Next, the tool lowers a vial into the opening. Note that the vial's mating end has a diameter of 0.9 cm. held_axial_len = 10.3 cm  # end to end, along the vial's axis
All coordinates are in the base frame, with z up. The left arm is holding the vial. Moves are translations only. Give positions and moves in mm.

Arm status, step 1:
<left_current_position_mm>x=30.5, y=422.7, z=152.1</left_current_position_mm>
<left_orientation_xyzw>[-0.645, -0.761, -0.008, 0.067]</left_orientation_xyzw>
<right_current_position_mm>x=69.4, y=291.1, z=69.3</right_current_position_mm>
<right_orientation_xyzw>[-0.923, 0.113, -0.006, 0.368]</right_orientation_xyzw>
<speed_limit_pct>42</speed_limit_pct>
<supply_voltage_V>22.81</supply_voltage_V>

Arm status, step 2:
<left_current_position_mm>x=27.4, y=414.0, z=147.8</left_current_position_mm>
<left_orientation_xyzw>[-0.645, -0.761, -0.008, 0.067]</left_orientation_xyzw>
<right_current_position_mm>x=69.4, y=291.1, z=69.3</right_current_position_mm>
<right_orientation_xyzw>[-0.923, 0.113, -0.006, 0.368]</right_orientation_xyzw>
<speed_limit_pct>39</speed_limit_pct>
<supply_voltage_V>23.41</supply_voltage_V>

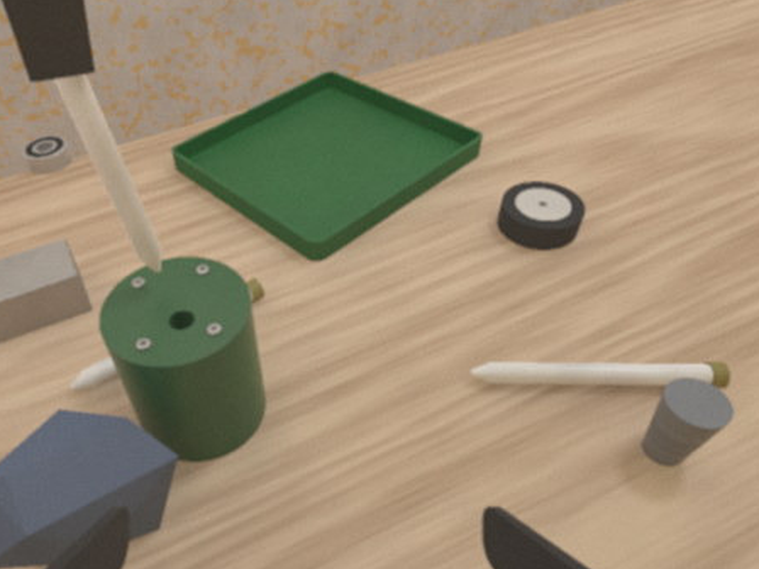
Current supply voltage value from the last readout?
23.41 V
